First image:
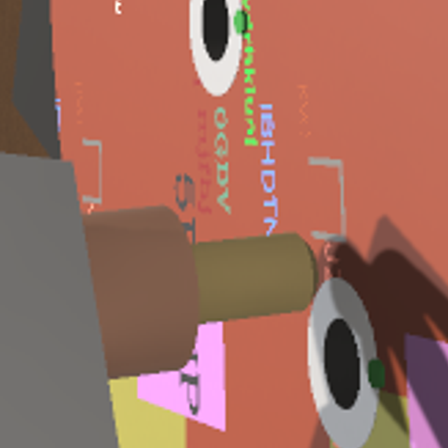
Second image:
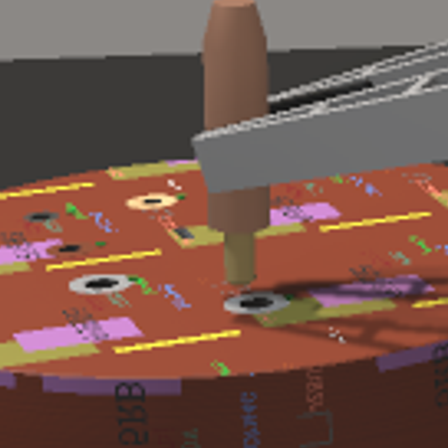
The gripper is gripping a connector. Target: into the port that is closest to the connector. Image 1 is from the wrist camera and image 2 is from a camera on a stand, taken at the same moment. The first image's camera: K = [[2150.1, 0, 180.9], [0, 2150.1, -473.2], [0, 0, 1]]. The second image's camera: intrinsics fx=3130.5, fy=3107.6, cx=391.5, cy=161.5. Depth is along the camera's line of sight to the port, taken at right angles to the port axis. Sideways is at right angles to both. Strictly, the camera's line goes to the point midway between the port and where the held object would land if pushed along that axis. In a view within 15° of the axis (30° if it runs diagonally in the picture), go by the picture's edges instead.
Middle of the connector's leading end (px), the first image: (306, 270)
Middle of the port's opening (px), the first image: (342, 363)
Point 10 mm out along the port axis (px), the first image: (214, 374)
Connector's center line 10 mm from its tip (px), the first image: (180, 285)
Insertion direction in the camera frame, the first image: [0.93, 0.06, 0.36]
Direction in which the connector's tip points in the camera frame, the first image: [0.92, 0.03, 0.40]
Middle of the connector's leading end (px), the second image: (240, 282)
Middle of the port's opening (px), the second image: (256, 303)
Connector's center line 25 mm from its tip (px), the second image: (237, 148)
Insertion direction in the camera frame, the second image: [0.05, 0.96, 0.26]
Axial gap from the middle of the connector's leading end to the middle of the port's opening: 2.1 mm
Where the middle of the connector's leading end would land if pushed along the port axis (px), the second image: (241, 294)
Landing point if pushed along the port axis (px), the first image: (333, 268)
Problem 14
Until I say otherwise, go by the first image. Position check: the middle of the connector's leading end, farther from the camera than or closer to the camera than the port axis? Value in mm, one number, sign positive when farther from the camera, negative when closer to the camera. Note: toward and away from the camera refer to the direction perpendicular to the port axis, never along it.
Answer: 0.1
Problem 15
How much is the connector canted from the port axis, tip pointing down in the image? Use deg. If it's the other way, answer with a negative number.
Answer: -2.5
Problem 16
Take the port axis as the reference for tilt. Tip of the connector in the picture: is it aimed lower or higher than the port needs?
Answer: higher
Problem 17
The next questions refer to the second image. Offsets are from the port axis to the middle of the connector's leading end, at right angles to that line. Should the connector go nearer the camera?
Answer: Yes
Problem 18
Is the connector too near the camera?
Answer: No
